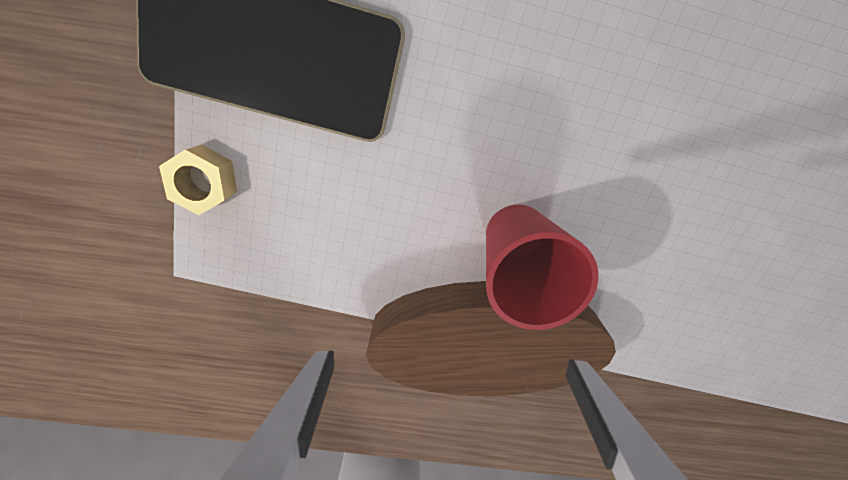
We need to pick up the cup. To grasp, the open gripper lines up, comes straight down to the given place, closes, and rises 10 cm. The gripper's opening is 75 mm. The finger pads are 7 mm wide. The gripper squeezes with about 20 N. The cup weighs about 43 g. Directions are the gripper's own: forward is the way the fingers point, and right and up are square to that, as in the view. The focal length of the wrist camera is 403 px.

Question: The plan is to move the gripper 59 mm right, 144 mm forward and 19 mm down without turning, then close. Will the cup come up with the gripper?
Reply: Yes.

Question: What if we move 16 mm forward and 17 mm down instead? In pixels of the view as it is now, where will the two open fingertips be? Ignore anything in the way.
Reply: [346, 367] and [545, 374]

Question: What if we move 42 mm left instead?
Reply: [204, 353] and [437, 362]

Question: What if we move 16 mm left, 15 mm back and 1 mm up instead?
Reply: [265, 387] and [526, 397]

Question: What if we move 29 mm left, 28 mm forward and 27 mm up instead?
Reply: [267, 242] and [476, 250]
